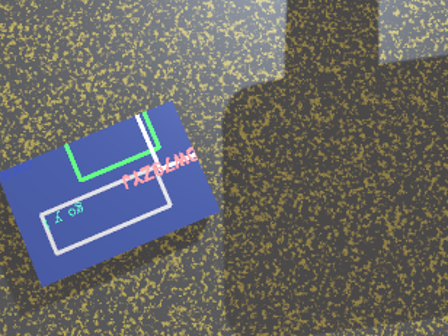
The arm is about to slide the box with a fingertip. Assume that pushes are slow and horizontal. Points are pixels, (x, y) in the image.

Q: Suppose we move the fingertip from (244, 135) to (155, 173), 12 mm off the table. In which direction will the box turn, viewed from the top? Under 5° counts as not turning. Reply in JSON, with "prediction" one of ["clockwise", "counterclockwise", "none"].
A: {"prediction": "none"}
